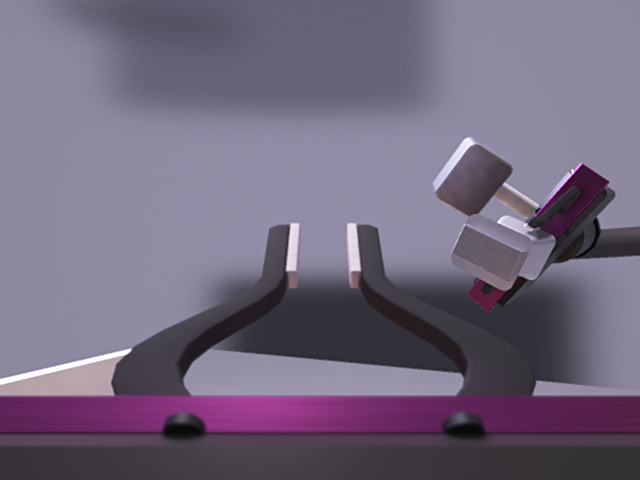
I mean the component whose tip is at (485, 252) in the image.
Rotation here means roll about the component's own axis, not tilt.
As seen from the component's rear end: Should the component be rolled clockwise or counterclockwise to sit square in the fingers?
Counterclockwise
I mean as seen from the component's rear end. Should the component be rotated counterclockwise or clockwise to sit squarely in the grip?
Counterclockwise
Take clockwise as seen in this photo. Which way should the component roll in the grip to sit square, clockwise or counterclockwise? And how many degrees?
14.5 degrees clockwise
